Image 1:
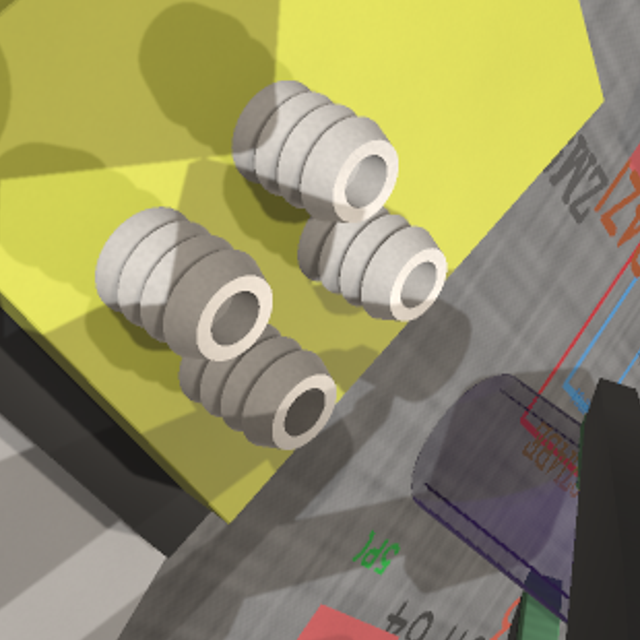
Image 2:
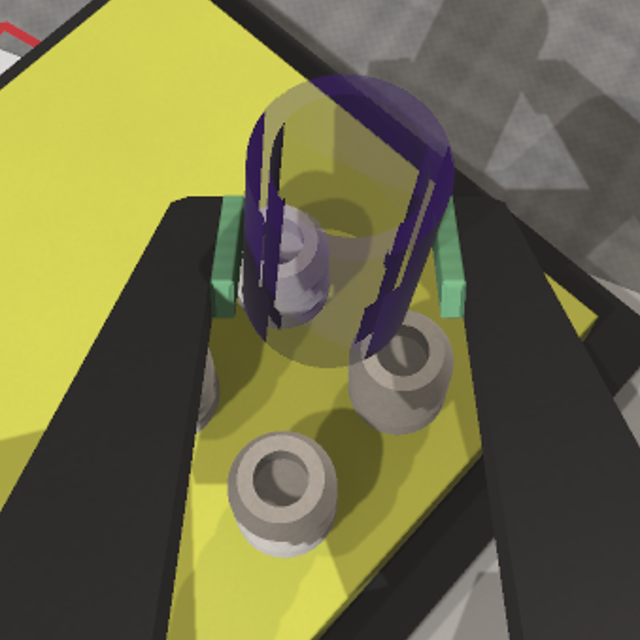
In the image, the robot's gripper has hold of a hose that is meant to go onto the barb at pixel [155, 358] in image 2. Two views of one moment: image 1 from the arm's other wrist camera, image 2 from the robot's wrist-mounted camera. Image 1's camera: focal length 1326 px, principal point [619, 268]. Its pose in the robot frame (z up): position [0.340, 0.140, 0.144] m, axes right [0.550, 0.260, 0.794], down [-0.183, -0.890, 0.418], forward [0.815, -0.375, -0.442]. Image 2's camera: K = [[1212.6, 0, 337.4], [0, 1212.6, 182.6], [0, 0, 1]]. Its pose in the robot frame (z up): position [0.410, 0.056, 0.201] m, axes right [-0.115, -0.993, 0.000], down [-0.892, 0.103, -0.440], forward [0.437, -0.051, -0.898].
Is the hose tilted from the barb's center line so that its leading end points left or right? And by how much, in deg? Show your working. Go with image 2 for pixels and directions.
Leading end at [326, 287]
30 mm back along its center line: [348, 176]
If it were straight, that would be at [323, 178]
The difference has a component of 24.4 px right
At about 10.04 px/mm, that's 24.4 / 10.04 = 2.4 mm
Its rear end leans asin(2.4 / 30) = 5° that way, so its leading end points left
Answer: left, 5°
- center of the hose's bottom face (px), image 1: [467, 440]
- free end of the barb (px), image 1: [366, 181]
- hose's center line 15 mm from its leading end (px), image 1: [555, 506]
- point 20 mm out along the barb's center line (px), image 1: [479, 243]
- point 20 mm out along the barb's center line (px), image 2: [134, 309]
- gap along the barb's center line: 27.4 mm
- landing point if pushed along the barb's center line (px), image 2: [327, 357]
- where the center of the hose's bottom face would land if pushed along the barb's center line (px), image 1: [319, 345]

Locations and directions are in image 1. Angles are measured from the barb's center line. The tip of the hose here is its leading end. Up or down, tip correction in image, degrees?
Down 4°

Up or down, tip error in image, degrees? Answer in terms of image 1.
Up 4°

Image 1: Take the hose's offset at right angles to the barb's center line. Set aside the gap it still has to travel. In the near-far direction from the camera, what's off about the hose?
It's too far from the camera.
